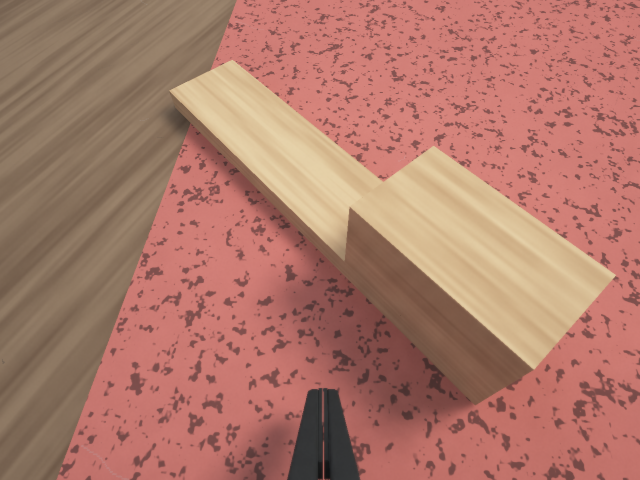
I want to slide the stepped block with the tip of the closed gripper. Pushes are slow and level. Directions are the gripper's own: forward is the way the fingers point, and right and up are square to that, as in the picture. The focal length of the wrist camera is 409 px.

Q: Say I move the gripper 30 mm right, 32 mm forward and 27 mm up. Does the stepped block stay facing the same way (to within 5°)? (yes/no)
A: no
